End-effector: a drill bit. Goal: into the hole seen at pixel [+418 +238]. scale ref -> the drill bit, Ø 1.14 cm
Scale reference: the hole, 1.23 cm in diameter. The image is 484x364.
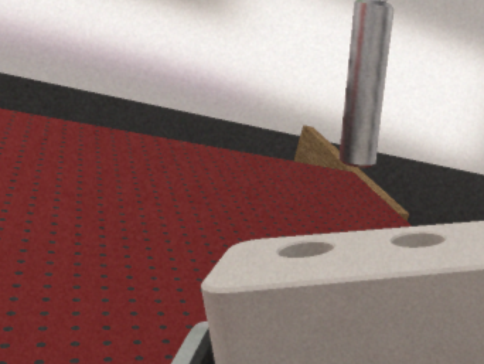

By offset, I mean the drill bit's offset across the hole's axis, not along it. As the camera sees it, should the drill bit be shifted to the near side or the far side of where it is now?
the near side

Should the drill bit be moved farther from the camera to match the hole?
No

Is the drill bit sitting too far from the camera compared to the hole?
Yes

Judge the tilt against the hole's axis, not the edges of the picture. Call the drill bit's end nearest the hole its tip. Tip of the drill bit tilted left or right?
Left

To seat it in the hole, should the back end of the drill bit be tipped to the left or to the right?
left

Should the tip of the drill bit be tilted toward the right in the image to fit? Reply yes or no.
yes

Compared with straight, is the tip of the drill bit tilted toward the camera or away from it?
The tip is tilted 4° away from the camera.

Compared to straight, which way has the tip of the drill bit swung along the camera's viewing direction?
Away from the camera

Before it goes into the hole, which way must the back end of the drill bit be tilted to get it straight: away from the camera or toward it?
The back end must be tilted 4° away from the camera.

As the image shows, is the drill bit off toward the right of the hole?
No

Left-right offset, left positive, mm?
15 mm
